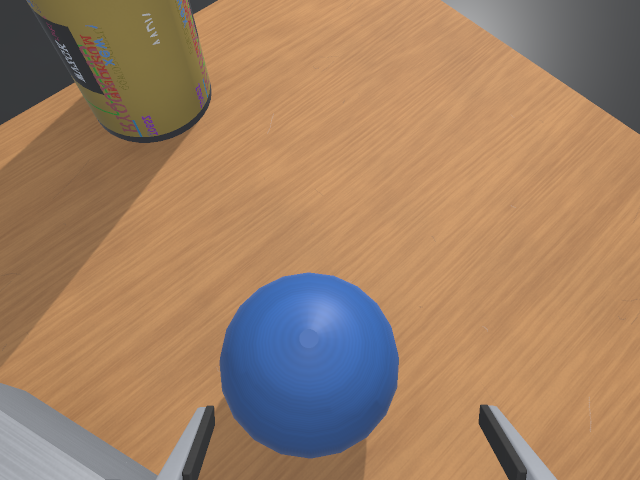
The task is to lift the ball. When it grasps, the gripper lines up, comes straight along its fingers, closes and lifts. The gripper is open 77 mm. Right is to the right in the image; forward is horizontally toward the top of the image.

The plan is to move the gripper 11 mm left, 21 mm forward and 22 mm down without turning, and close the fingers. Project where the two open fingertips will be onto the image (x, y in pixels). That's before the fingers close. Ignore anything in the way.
[199, 360] and [420, 359]

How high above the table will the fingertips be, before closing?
44 mm

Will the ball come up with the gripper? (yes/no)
yes

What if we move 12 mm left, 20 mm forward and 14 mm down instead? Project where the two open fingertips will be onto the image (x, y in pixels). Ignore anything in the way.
[192, 357] and [422, 357]

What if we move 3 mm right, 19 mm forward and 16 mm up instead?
[223, 336] and [498, 335]

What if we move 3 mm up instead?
[213, 413] and [481, 412]

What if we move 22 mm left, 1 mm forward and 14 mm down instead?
[154, 416] and [396, 415]

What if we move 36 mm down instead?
[234, 427] and [449, 425]

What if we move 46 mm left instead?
[55, 414] and [321, 413]

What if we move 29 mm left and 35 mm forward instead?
[133, 299] and [372, 299]
